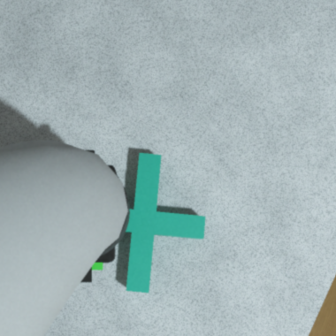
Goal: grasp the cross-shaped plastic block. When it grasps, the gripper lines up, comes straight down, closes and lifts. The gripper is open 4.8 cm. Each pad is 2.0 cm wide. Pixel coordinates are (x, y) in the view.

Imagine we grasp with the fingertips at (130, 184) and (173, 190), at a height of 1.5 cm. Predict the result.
It's held firmly, and lifts cleanly.
